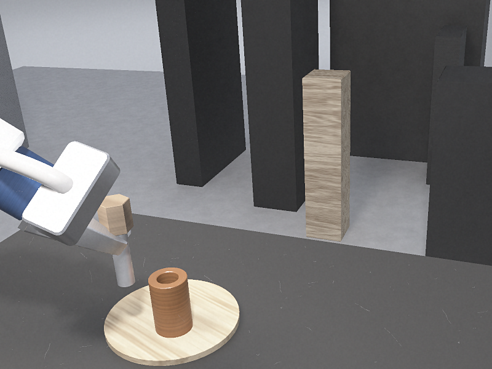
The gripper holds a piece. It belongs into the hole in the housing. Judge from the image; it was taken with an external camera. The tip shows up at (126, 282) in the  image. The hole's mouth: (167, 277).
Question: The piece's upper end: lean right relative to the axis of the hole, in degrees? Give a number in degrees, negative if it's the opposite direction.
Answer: 0
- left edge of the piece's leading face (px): (117, 283)
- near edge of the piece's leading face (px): (126, 286)
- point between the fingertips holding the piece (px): (126, 243)
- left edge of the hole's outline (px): (156, 279)
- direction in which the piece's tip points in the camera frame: [0.06, 0.91, 0.40]
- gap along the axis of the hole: 0 mm
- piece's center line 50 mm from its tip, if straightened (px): (118, 232)
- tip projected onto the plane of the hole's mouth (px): (126, 282)
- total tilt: 0°
